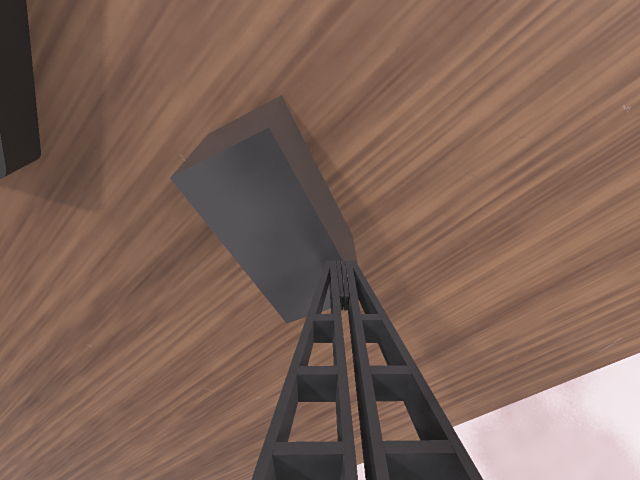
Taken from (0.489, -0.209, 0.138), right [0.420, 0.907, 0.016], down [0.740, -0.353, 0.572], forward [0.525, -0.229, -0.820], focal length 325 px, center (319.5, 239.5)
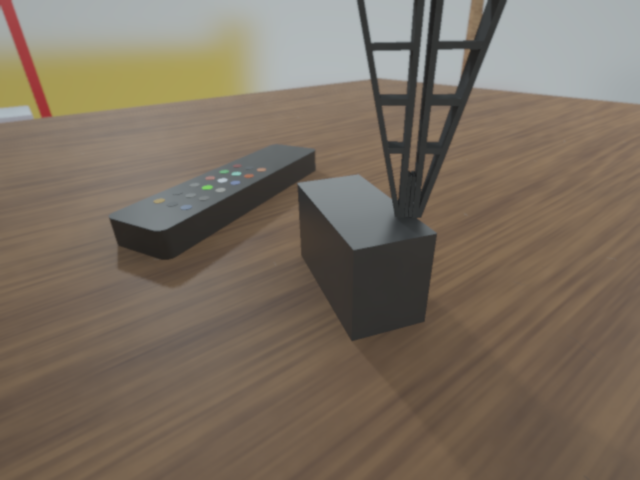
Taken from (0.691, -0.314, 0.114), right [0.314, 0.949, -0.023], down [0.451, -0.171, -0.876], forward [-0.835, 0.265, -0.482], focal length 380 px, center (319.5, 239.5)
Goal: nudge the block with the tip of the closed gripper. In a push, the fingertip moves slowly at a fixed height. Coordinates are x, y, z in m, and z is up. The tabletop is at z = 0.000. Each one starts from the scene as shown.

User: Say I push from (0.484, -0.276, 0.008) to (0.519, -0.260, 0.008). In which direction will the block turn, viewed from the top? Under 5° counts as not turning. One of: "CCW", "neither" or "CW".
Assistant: neither

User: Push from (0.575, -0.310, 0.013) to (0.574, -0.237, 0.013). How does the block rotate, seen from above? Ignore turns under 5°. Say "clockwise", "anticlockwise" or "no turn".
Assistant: anticlockwise

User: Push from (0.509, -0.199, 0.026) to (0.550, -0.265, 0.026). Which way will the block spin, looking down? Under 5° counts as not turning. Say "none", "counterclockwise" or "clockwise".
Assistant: counterclockwise

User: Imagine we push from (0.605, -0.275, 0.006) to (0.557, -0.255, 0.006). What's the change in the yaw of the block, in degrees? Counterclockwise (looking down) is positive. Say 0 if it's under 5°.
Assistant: 0
